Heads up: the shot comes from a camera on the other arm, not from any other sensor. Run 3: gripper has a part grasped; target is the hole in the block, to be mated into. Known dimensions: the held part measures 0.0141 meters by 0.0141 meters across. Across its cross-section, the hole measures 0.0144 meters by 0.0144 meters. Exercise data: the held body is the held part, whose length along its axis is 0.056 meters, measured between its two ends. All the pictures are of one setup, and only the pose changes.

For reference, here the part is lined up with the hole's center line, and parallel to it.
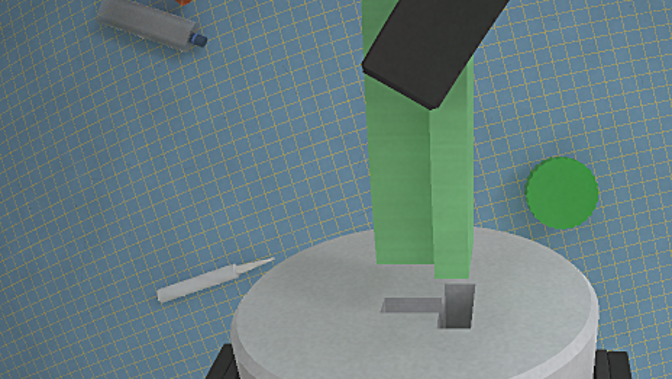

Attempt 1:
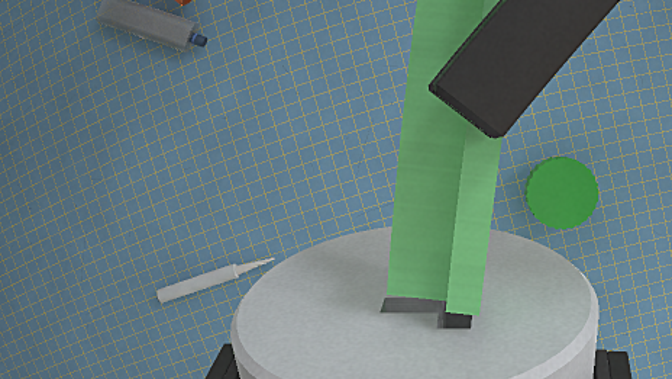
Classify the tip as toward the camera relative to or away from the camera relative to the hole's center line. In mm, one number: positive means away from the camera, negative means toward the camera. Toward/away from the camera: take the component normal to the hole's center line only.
-2.7

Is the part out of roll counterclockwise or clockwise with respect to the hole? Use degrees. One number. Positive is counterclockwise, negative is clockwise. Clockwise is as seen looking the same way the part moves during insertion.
0

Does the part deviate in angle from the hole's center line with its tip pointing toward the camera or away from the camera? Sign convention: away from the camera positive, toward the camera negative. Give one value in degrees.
-9
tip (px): (434, 295)
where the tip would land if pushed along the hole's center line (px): (435, 313)
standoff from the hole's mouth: 3.1 mm

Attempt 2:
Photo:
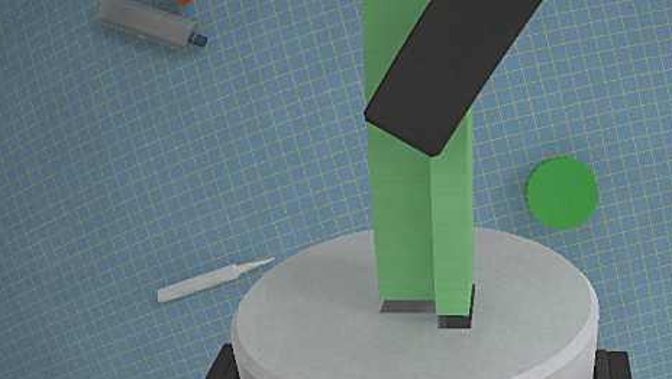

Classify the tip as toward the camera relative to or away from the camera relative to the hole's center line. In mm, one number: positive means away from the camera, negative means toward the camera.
+0.1

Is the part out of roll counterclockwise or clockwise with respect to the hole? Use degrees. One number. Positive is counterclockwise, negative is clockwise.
0

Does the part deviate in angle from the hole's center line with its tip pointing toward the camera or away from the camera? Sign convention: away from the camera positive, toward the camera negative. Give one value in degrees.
0
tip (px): (426, 292)
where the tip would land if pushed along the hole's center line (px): (426, 304)
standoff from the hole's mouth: 2.1 mm

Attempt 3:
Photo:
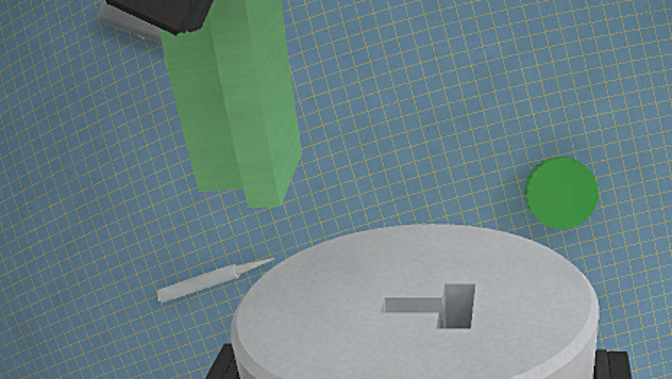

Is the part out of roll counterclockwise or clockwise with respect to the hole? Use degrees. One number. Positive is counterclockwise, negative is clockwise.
+2

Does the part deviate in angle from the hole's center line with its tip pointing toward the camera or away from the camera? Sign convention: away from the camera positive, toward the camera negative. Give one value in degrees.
+14
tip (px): (246, 180)
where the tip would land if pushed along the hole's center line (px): (268, 311)
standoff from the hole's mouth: 22.0 mm

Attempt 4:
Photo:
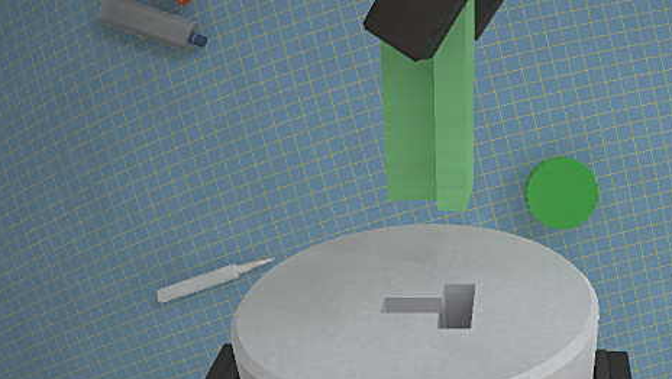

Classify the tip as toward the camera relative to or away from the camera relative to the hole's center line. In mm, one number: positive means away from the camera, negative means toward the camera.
+18.9

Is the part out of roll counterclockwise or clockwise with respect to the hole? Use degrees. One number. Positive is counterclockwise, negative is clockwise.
-2

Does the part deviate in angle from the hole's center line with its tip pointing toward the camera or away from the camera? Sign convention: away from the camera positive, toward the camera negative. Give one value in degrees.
0
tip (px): (429, 196)
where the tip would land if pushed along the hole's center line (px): (432, 254)
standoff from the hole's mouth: 11.2 mm

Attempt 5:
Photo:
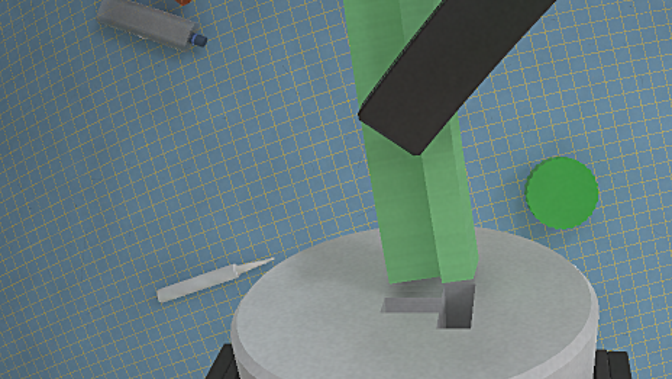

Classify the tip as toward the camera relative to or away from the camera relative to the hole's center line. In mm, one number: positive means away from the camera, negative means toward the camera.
+6.0

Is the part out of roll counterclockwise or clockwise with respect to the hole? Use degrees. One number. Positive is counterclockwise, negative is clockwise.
0

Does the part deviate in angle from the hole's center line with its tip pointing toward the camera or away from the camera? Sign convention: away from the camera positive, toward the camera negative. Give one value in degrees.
-14
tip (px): (433, 274)
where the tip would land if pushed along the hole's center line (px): (434, 287)
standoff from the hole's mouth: 2.3 mm
